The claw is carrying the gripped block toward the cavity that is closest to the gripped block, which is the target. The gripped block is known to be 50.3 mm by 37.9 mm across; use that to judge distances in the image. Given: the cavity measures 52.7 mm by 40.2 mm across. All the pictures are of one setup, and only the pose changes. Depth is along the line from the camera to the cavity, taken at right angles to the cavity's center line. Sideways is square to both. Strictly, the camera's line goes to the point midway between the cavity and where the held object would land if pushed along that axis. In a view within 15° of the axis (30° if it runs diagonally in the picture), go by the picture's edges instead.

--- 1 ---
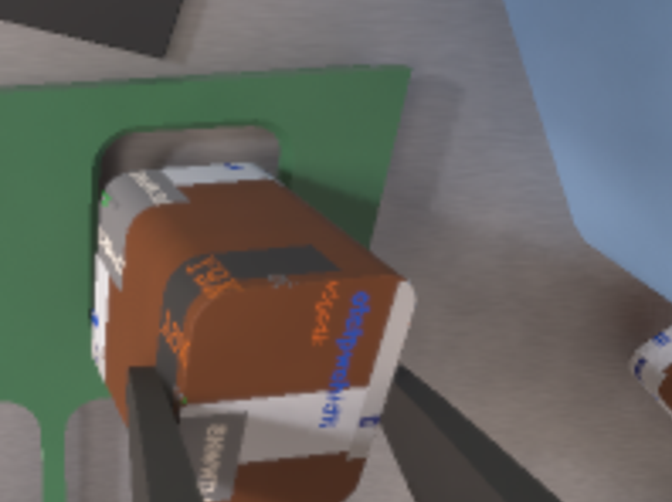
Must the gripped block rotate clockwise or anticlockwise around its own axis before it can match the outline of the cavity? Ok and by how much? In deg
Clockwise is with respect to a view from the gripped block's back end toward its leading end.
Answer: 2.1° anticlockwise
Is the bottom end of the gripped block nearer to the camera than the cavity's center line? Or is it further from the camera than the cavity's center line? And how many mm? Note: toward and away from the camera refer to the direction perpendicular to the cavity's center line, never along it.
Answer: 3 mm further
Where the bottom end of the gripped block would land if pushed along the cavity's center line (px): [171, 261]

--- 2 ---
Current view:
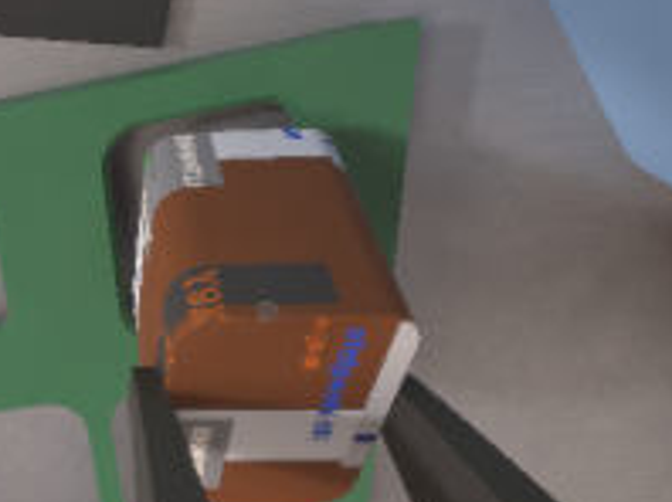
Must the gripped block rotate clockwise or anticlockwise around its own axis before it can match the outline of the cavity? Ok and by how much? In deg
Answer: 8.1° anticlockwise
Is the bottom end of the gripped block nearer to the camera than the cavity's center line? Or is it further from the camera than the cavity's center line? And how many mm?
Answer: 1 mm nearer
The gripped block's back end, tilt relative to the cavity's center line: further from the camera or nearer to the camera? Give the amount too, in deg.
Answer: 8.2° further
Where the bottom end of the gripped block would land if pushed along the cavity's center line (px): [218, 221]

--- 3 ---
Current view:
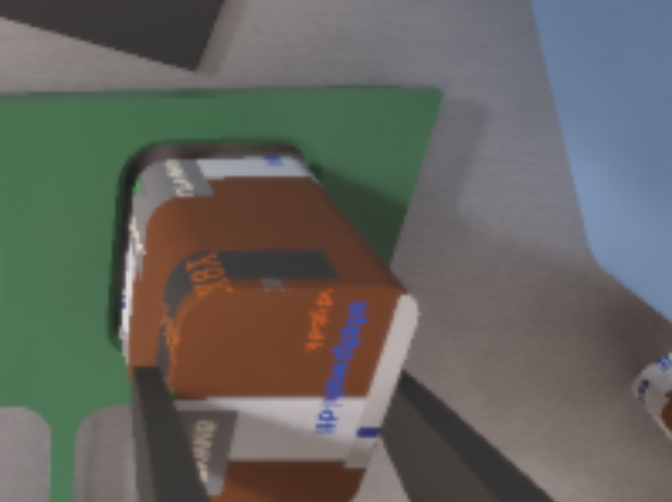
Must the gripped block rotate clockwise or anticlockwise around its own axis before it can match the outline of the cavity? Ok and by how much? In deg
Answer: 0.0°
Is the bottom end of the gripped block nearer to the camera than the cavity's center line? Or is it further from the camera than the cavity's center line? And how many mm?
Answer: 0 mm
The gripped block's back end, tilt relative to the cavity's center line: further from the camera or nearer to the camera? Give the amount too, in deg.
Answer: 0.0°
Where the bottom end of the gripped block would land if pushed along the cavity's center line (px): [206, 258]

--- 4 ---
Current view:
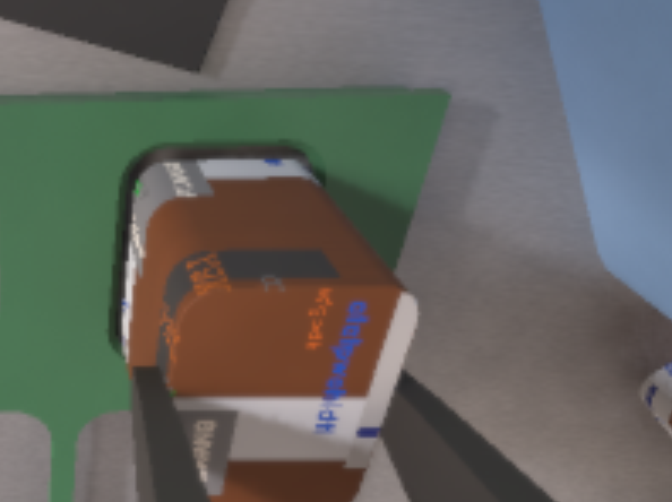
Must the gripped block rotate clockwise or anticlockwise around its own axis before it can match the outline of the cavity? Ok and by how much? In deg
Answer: 0.0°
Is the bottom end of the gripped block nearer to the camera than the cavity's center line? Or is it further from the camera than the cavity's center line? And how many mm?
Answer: 1 mm further
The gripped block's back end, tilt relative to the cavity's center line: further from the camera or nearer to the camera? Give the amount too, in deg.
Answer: 0.4° nearer
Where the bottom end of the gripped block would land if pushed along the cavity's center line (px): [209, 265]

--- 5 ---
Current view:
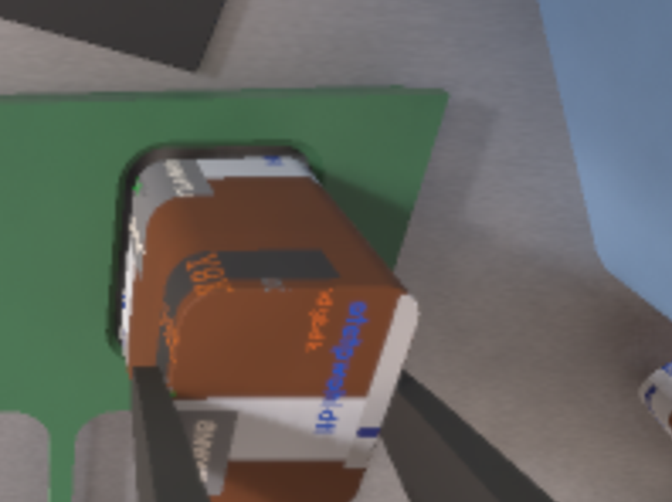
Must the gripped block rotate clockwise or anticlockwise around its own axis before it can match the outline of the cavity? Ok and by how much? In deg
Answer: 0.0°
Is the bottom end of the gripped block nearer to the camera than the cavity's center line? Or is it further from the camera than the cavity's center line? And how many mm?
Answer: 1 mm further
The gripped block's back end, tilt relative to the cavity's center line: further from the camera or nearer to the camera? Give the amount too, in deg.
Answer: 0.0°
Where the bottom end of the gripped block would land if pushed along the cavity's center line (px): [209, 264]

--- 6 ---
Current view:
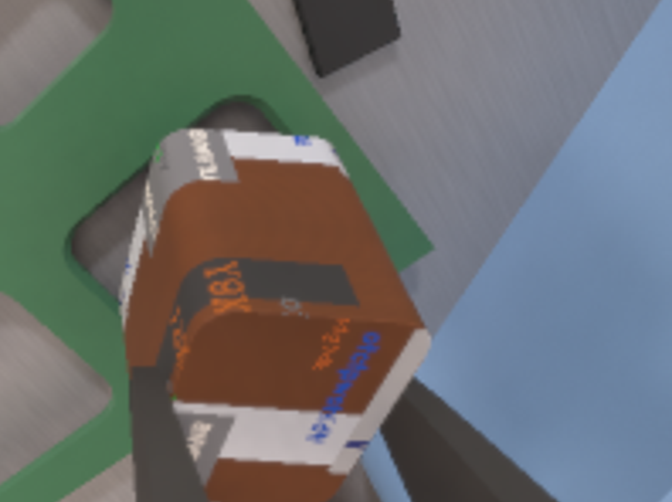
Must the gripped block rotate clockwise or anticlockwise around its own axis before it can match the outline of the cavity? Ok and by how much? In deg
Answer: 40.5° clockwise
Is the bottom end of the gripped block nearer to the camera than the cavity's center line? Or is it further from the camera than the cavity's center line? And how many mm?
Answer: 2 mm nearer
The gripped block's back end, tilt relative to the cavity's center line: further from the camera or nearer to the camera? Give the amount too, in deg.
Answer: 7.9° further
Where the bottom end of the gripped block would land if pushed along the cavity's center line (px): [211, 218]

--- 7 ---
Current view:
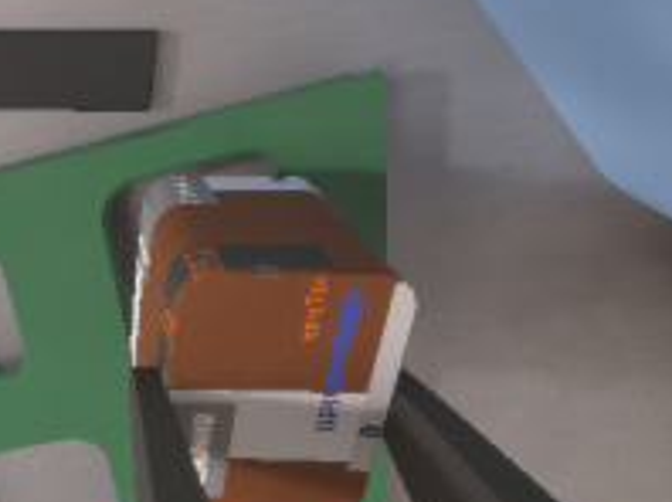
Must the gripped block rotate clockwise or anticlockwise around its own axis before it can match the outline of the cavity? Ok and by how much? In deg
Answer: 14.5° anticlockwise
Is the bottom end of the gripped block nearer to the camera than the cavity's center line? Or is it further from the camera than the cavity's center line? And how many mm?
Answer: 3 mm nearer
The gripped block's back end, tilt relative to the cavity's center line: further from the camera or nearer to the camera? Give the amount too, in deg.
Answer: 3.8° nearer
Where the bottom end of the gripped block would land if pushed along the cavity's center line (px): [207, 259]

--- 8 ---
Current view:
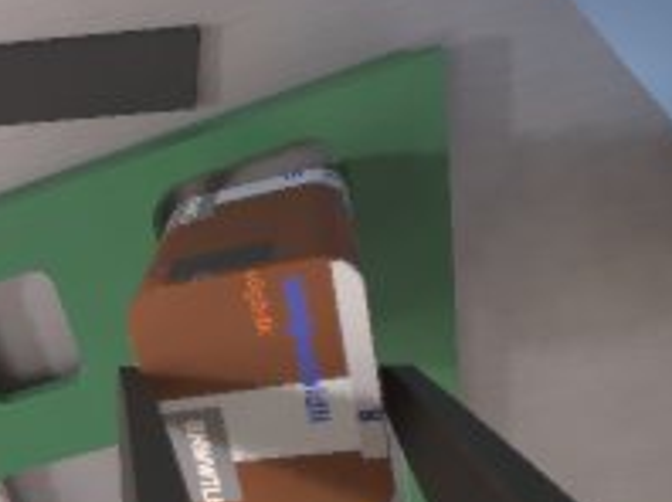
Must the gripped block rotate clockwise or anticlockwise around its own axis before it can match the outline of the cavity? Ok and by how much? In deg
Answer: 0.4° anticlockwise
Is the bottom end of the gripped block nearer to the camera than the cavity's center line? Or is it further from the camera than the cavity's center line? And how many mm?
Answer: 1 mm nearer
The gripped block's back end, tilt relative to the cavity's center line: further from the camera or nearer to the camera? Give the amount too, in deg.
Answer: 15.5° nearer
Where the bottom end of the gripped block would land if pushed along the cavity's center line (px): [257, 265]
